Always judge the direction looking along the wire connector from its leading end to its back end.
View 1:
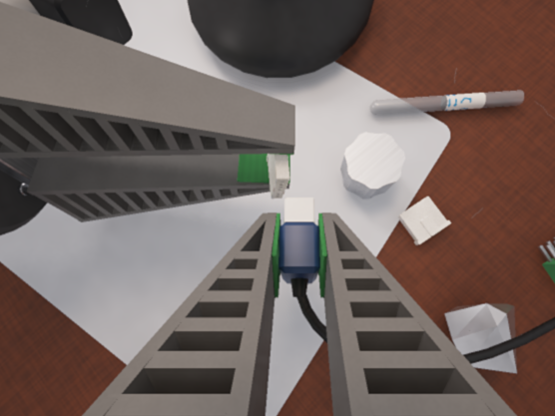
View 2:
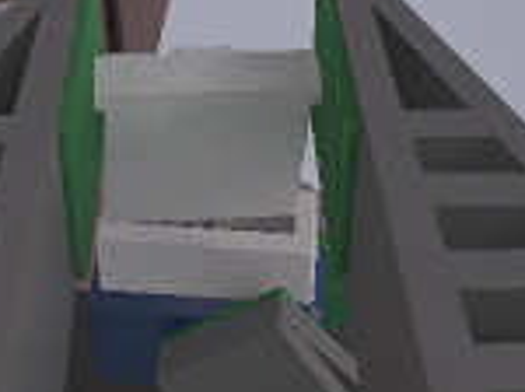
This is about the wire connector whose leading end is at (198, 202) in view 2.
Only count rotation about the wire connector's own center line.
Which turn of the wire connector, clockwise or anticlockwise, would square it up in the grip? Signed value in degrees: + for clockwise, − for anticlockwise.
-5
